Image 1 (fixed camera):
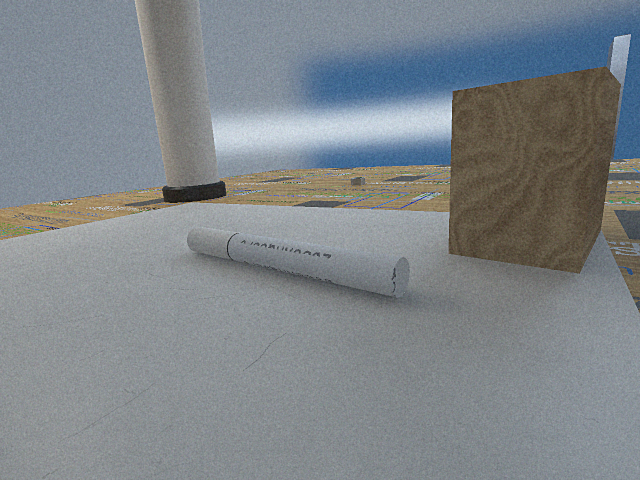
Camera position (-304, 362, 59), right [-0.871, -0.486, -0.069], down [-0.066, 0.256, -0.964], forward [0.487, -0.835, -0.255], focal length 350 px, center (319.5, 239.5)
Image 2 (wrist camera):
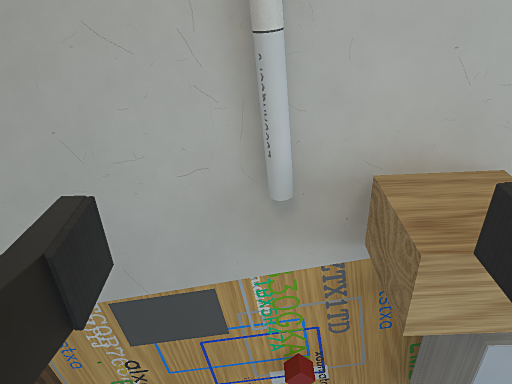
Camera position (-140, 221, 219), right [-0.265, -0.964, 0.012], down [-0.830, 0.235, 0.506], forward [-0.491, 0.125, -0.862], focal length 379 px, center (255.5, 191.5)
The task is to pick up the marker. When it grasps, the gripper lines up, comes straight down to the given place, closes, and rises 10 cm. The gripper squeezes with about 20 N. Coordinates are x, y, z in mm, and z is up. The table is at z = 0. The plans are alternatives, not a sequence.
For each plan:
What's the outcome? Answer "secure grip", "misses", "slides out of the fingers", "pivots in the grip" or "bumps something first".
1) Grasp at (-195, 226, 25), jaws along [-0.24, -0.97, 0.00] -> misses
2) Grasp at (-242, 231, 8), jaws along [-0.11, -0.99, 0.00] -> secure grip
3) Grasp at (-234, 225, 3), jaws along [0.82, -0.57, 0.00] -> secure grip
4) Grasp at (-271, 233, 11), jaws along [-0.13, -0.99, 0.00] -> bumps something first
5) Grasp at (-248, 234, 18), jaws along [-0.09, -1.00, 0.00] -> misses
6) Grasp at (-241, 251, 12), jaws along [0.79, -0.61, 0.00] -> bumps something first
